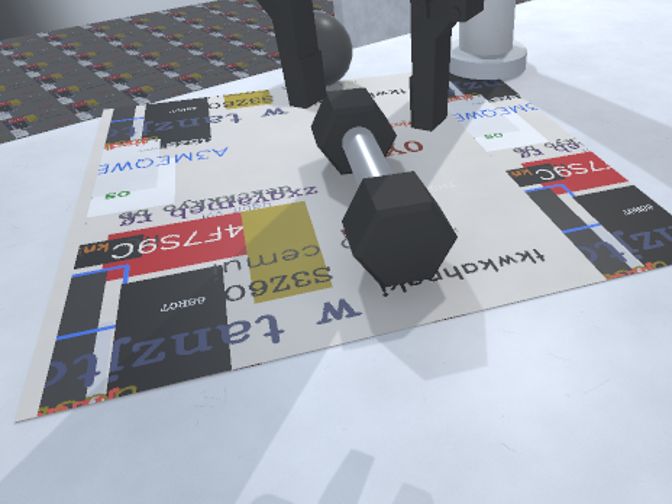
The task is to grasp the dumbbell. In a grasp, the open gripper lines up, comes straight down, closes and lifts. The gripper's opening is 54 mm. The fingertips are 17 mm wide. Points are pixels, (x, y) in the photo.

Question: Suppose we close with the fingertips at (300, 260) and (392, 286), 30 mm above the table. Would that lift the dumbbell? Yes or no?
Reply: No
